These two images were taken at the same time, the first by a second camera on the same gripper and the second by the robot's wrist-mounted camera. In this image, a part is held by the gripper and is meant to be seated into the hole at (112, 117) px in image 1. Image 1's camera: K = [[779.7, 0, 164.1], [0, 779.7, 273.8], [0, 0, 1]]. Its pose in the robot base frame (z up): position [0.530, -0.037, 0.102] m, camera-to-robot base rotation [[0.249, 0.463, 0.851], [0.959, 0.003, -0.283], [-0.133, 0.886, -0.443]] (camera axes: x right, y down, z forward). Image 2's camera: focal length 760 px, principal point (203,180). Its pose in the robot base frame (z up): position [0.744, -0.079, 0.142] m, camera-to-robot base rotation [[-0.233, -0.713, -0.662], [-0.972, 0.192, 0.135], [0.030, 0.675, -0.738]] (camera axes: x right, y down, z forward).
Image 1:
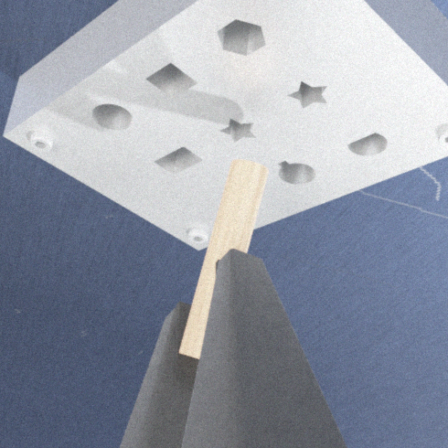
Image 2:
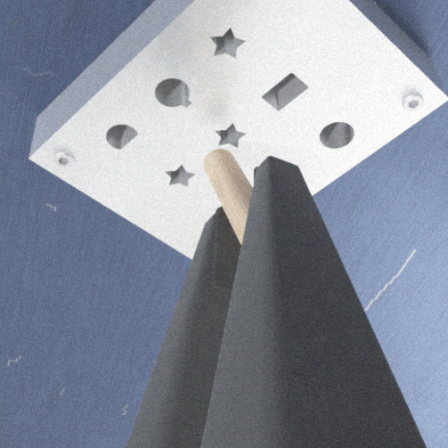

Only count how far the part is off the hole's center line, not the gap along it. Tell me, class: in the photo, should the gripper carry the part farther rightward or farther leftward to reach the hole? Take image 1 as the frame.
It should carry it farther leftward.

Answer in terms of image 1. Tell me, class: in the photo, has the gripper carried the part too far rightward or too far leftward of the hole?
It has carried it too far rightward.

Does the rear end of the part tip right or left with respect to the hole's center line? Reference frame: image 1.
Left

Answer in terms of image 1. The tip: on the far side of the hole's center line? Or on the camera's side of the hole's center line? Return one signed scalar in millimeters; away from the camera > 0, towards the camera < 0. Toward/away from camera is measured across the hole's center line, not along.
-2.8

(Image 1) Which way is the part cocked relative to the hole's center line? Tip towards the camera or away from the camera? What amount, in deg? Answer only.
20° towards

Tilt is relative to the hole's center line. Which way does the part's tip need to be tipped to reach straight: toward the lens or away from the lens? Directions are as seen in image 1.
Away from the lens, by 20°.

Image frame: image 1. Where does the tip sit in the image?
(250,166)

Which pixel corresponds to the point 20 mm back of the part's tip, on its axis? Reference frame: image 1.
(220,275)

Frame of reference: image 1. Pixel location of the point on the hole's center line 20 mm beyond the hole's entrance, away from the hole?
(93,210)

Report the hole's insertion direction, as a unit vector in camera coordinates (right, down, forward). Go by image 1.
[0.13, -0.89, 0.44]

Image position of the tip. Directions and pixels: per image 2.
(219,163)

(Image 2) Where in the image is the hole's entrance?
(336,135)

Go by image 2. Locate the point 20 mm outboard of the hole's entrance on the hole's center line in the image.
(353,199)

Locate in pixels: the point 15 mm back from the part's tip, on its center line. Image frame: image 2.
(234,191)

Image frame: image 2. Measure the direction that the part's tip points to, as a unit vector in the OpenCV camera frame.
[-0.18, -0.38, 0.91]

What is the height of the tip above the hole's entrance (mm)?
8.0

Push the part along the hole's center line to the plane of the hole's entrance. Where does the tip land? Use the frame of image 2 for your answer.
(217,139)

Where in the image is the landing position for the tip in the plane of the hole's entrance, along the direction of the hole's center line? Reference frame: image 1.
(254,129)

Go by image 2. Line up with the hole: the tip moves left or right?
Right

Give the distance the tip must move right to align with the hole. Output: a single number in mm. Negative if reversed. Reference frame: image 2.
25.5
